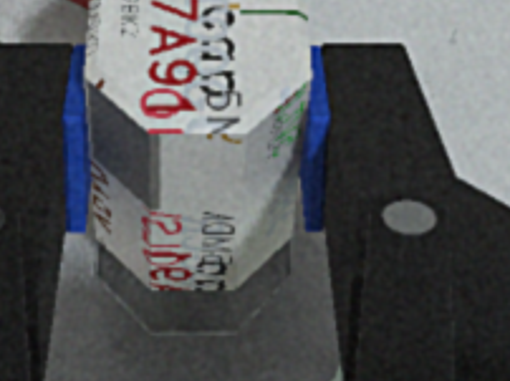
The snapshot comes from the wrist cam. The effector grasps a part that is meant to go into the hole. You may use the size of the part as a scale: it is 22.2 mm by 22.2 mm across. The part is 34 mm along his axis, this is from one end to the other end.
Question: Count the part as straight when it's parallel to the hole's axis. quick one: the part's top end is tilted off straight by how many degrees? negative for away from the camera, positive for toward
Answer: -14°
